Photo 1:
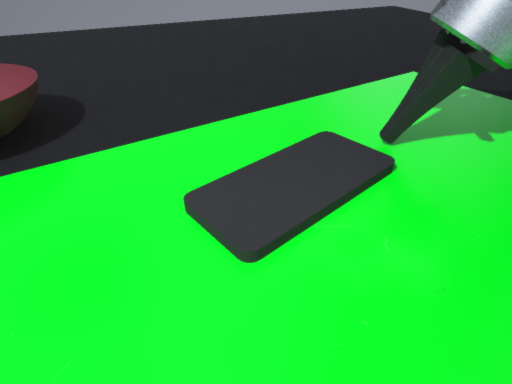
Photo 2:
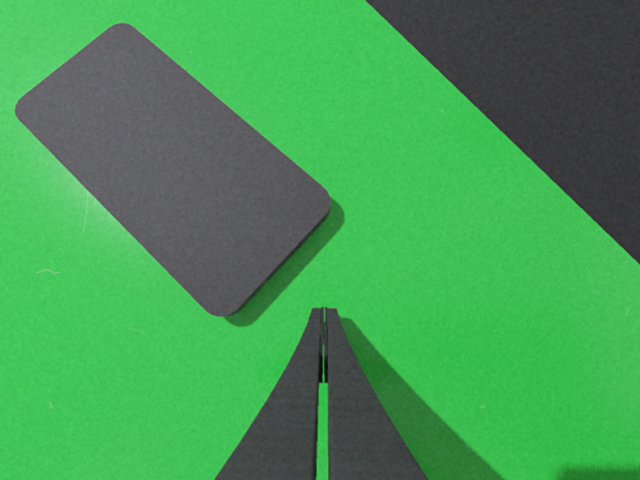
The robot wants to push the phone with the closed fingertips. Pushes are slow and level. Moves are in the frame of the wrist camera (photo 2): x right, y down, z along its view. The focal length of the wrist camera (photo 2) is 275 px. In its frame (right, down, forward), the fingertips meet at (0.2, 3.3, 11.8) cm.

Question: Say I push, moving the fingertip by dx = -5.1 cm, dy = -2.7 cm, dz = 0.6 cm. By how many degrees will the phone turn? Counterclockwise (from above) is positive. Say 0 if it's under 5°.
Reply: -8

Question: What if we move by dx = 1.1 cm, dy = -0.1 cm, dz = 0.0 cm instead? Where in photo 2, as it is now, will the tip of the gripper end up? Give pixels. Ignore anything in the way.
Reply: (350, 315)
